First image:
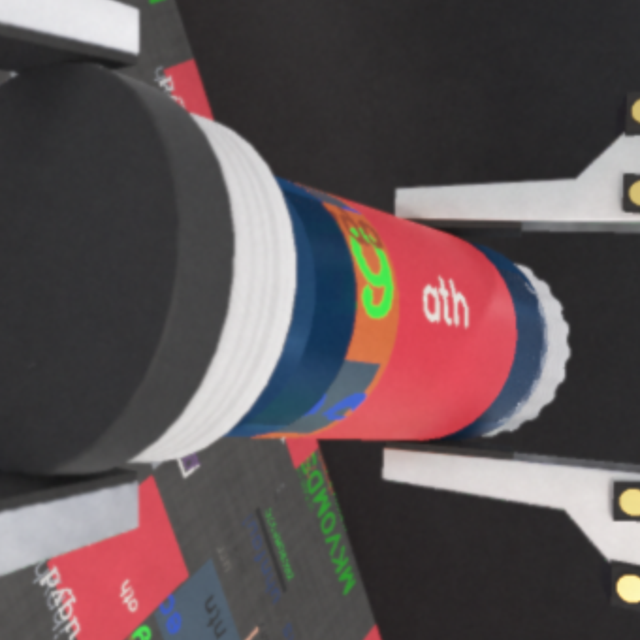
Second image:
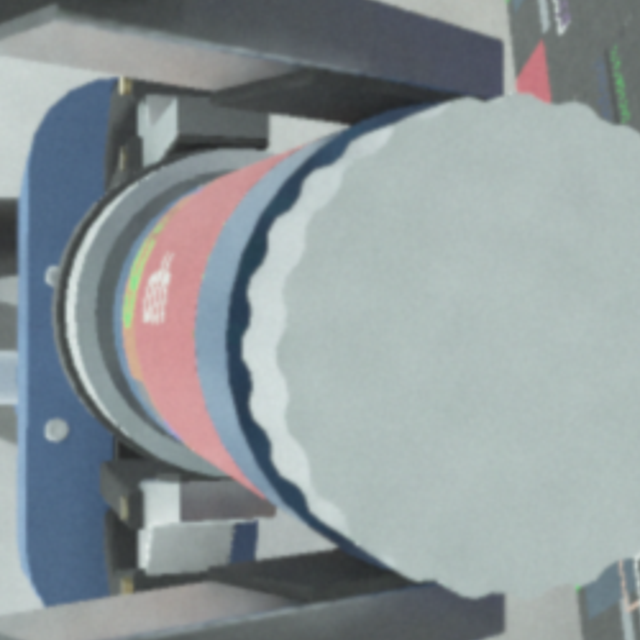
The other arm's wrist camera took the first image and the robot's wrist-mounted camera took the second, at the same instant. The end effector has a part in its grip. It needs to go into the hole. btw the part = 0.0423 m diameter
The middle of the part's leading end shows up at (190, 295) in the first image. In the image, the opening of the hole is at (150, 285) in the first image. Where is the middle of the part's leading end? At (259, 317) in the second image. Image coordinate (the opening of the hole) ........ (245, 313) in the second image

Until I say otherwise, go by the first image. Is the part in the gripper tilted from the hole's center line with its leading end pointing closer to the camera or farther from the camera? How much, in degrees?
0 deg

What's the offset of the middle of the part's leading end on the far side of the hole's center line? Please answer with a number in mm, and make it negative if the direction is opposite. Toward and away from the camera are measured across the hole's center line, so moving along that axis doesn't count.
0.2

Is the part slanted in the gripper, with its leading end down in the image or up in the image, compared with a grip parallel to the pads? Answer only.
Up
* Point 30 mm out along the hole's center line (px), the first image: (272, 306)
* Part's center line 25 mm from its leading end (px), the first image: (286, 312)
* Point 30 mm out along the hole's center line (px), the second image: (292, 317)
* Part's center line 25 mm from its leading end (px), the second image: (301, 322)
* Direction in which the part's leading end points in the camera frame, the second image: [-0.38, -0.01, 0.92]
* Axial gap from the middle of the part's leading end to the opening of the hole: 9.2 mm
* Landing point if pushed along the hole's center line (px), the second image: (246, 316)
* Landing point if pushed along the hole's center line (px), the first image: (149, 288)

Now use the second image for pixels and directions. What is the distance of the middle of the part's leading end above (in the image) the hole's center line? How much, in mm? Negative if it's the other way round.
-0.5
